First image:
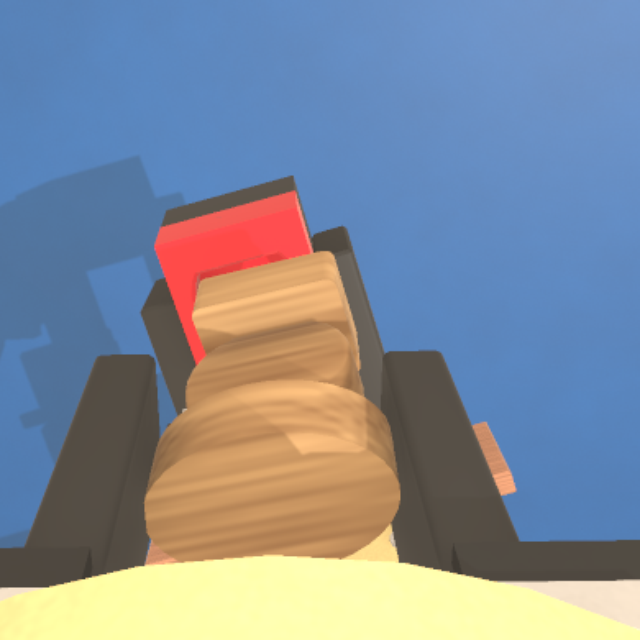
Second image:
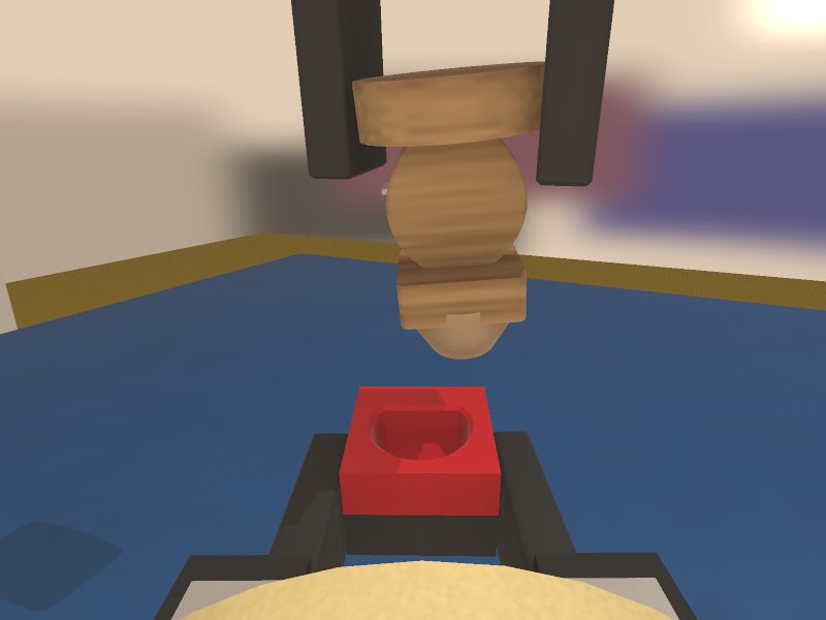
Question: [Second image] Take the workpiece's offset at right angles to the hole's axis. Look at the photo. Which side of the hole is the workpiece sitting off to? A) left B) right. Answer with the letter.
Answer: B

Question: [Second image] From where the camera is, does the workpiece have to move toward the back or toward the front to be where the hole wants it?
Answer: front

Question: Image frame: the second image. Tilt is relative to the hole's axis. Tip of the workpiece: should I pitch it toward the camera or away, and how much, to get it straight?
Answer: Toward, 5°

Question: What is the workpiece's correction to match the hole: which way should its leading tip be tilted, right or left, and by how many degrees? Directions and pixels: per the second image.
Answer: Left, 4 degrees
